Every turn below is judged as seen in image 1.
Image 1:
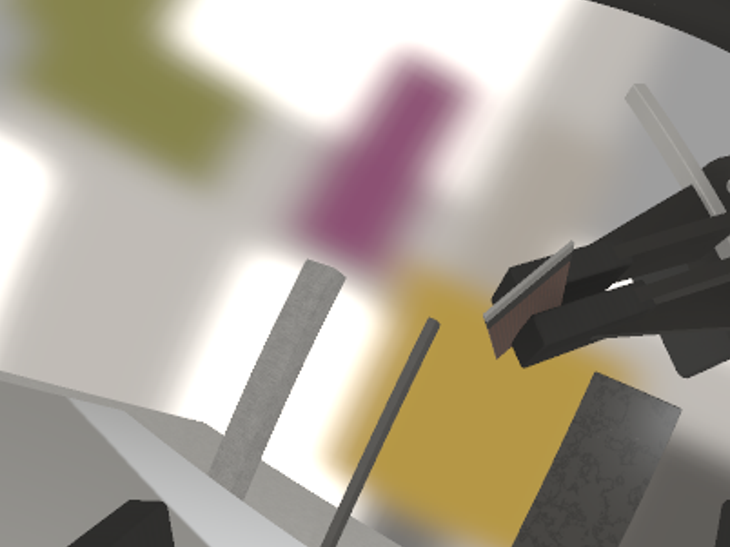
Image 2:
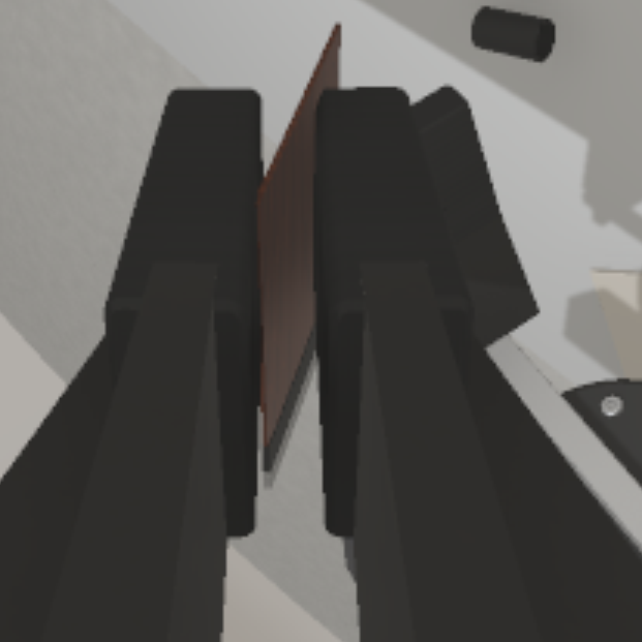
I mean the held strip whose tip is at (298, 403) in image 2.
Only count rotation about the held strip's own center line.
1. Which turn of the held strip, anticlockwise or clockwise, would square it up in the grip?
Clockwise
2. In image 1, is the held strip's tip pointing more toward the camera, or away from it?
Toward
